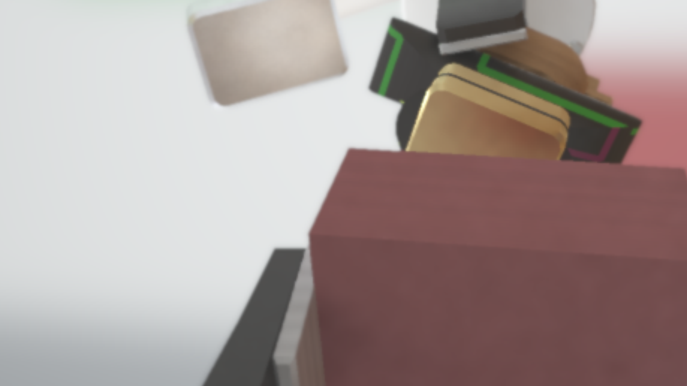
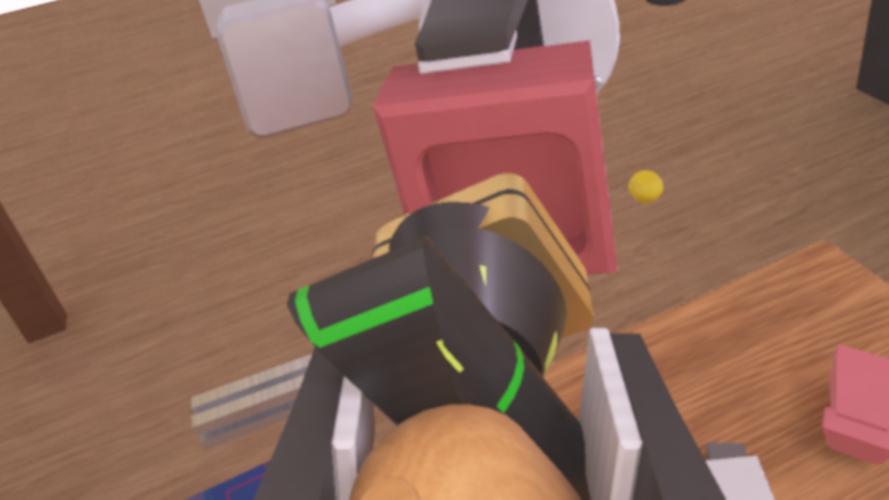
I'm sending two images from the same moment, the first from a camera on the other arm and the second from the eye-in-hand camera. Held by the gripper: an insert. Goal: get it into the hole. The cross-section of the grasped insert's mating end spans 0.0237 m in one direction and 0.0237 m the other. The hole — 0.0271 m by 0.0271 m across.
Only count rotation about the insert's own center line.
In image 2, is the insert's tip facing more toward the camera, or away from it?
away

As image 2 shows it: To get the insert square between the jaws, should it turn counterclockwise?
no
